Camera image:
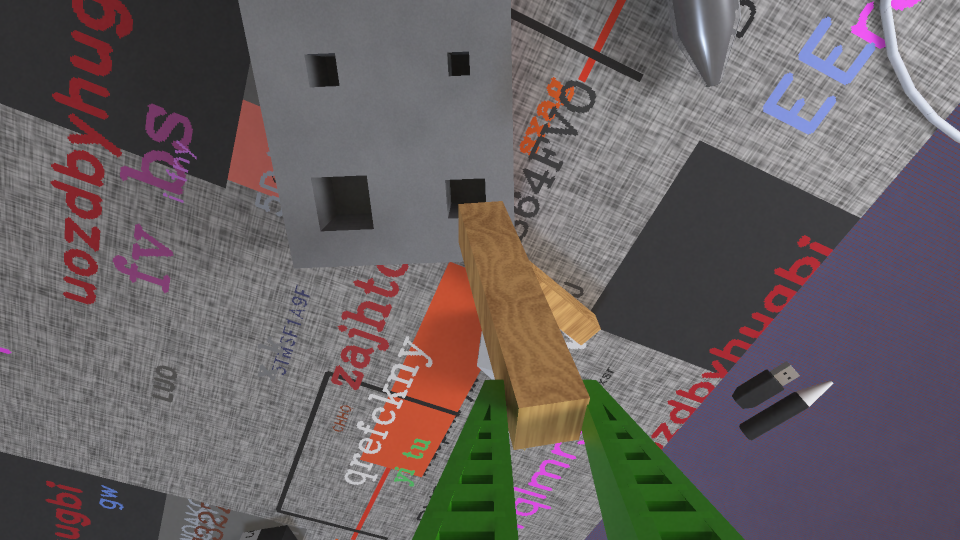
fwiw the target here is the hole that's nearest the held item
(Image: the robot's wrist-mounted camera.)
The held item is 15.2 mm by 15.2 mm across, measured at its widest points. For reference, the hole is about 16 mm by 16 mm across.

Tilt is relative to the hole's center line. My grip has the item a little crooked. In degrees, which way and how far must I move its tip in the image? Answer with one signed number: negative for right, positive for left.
-11°
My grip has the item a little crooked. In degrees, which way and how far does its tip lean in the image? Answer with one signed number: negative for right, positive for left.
11°
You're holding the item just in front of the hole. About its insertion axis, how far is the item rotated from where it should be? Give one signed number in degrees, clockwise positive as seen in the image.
+2°
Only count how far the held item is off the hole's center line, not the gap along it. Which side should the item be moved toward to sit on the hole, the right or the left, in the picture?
left
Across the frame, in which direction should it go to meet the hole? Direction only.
left
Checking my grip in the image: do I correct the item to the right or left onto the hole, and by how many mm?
Left, 5.6 mm
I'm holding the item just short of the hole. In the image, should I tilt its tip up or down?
Down
